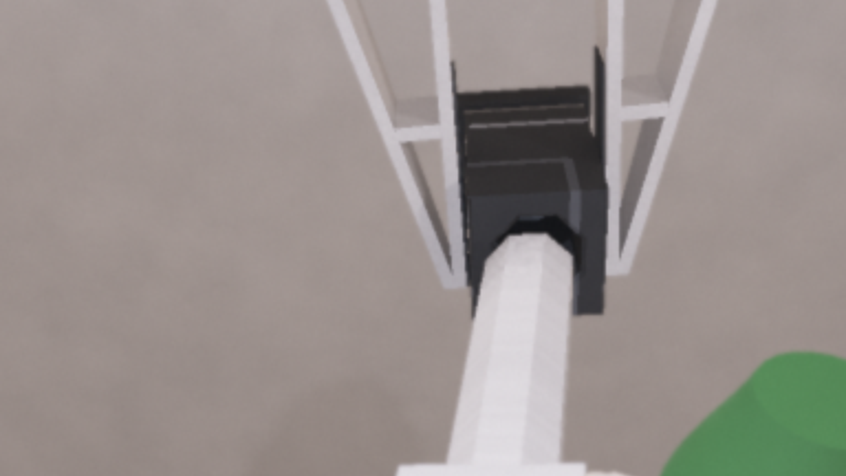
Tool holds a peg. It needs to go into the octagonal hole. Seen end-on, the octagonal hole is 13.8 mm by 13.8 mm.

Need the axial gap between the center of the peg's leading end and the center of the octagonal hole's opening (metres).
0.006 m
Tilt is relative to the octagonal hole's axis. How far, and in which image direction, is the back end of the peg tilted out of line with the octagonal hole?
7° to the left
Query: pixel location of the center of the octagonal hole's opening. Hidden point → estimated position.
(538, 258)
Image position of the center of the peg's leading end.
(530, 271)
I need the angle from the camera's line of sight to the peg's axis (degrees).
26°
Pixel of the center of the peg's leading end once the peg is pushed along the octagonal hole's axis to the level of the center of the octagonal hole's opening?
(527, 255)
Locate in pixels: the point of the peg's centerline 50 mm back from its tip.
(507, 453)
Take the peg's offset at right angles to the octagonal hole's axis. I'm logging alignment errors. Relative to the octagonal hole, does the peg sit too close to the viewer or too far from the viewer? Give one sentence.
It sits too close to the viewer.
